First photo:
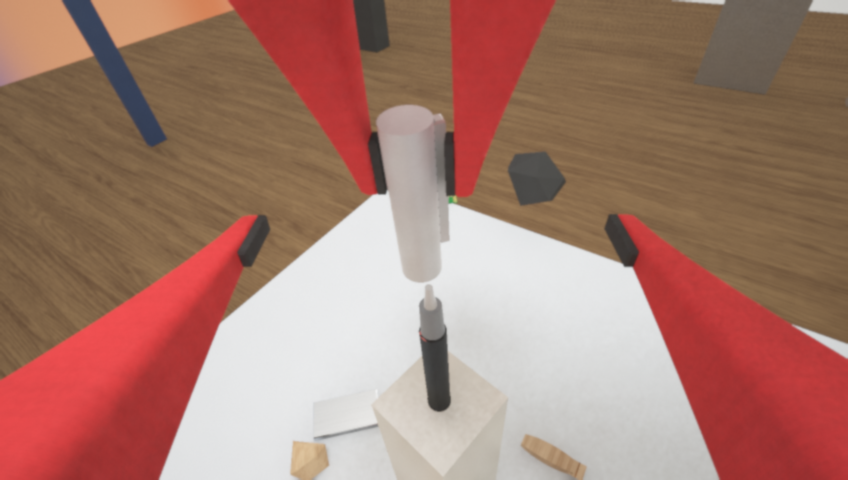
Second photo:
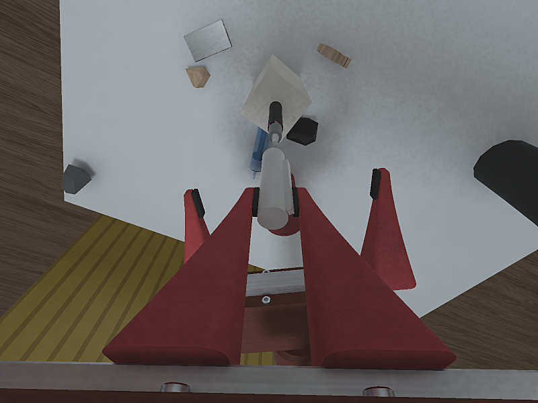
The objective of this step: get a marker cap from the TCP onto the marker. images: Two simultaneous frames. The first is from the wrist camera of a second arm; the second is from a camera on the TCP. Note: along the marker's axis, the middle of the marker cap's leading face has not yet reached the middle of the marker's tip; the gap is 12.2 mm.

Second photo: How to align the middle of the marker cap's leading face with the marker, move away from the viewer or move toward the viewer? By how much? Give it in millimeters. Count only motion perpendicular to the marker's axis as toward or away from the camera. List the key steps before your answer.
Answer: The second photo: leading end at (273, 157), marker at (275, 142)
The first photo: leading end at (421, 267), marker at (428, 287)
Let g be the gap along the axis, d the offset away from the second photo's camera, and s the offset to the right in the second photo
s ≈ -0.8 mm
In the second photo it looks 7.4 mm out along the axis: 0.37 g + 0.93 d + 0.01 s = 7.4
In the first photo it looks 5.7 mm out along the axis: 0.65 g - 0.75 d - 0.16 s = 5.7
Solving: g = 12.2 mm, d = 3.1 mm
Answer: 3.1 mm toward
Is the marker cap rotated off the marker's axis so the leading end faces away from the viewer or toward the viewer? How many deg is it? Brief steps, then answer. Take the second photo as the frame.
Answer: If it were straight, the marker cap would be seen about 25° from end-on
It's seen about 29° from end-on
Its rear end leans 29 - 25 = 4° away from the viewer, so its leading end points toward the viewer
Answer: 4° toward
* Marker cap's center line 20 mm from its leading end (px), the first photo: (415, 215)
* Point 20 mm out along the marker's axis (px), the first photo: (424, 239)
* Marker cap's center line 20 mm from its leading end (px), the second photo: (273, 178)
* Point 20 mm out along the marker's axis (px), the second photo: (274, 158)
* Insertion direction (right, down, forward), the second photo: [0.03, -0.58, 0.81]
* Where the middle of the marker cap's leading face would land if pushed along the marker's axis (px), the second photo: (273, 148)
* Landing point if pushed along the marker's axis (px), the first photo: (424, 294)
